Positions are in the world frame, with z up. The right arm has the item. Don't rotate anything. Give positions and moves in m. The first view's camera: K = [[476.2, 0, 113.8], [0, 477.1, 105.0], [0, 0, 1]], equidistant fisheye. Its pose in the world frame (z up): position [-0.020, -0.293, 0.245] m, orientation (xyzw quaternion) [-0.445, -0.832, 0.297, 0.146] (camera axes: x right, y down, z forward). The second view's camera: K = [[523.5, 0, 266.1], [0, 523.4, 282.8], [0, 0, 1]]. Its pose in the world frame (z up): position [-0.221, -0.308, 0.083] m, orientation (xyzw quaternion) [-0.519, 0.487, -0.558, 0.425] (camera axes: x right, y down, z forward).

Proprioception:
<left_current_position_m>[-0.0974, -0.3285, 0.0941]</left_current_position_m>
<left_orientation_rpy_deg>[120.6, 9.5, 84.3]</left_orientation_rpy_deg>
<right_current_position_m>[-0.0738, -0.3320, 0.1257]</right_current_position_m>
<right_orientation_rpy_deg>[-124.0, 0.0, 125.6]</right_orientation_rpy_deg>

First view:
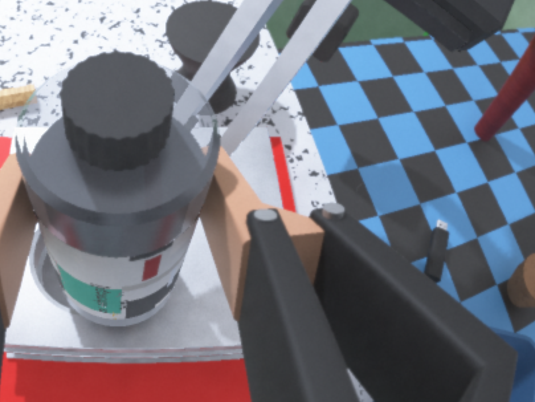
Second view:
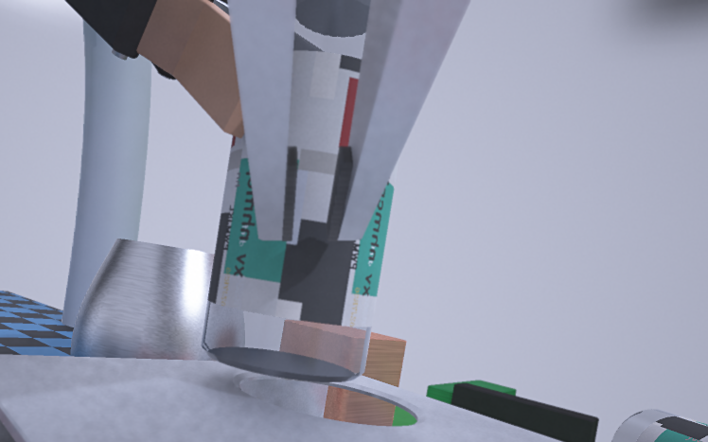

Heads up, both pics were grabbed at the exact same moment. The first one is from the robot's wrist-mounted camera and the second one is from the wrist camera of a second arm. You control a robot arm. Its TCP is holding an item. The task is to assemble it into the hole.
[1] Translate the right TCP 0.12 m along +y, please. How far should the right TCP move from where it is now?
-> [0.0000, 0.1200, 0.0000]
